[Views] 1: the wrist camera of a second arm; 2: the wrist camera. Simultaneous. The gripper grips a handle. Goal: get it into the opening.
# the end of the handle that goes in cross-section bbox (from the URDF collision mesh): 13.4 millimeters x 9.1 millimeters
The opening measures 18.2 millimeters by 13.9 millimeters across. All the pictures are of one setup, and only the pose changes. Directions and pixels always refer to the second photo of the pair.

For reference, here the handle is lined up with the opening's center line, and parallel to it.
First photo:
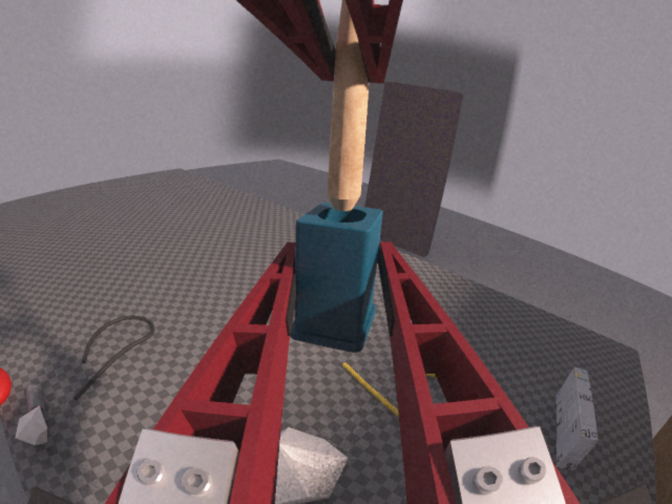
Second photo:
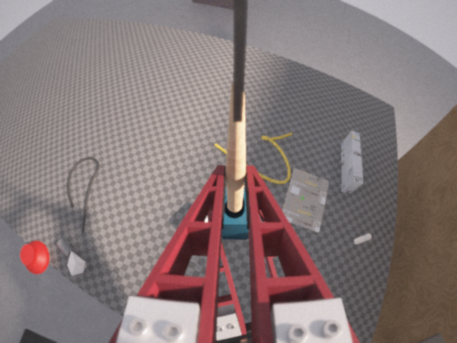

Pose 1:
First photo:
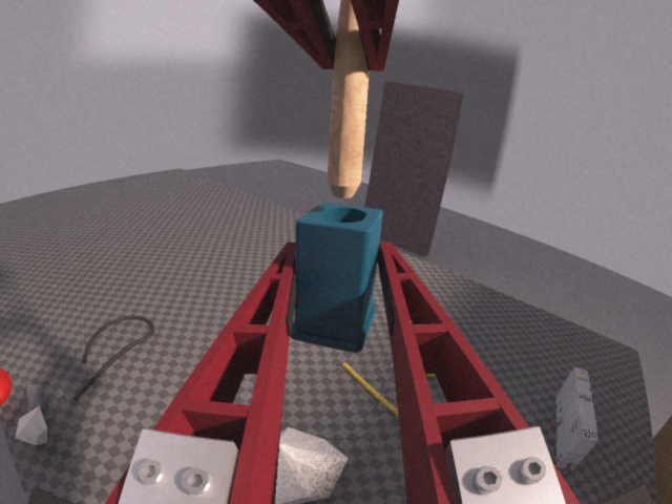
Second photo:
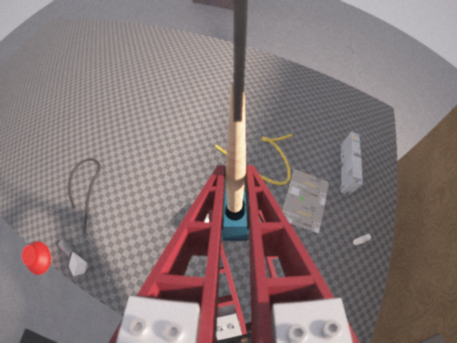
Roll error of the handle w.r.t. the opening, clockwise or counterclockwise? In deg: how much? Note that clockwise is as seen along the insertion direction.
0.0°
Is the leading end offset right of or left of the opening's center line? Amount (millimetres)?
left, 0.4 mm
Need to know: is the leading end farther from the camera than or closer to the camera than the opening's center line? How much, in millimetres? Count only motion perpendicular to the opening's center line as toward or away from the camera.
farther, 0.4 mm
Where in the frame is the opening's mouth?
x=234, y=208
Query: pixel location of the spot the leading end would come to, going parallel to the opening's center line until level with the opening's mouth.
x=234, y=207

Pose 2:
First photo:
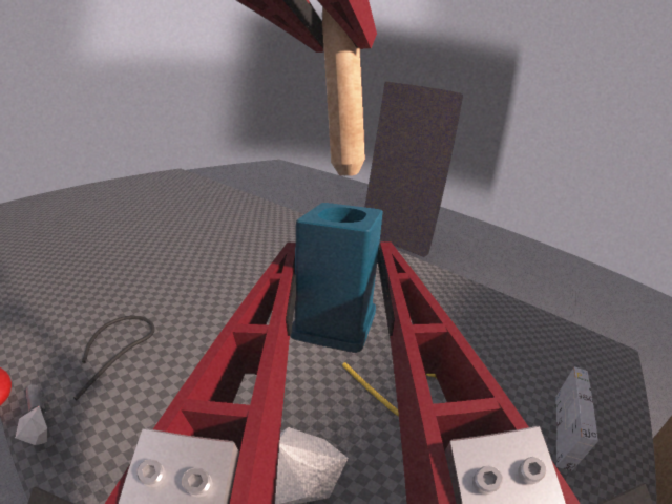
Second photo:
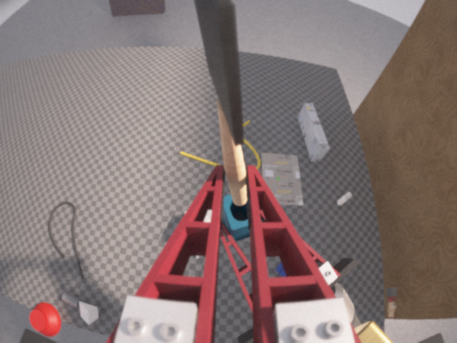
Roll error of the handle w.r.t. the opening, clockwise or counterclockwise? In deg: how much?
clockwise, 2.6°
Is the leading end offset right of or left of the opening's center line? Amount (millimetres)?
left, 1.8 mm
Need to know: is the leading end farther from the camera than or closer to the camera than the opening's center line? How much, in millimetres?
farther, 3.8 mm
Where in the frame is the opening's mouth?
x=240, y=209
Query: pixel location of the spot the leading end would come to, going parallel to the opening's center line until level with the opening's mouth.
x=238, y=203
